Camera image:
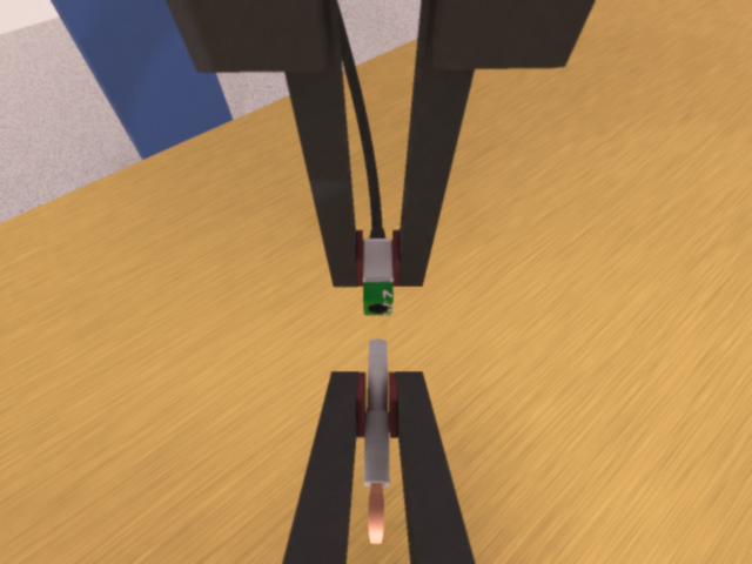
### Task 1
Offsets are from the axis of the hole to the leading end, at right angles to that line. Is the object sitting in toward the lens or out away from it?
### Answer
out
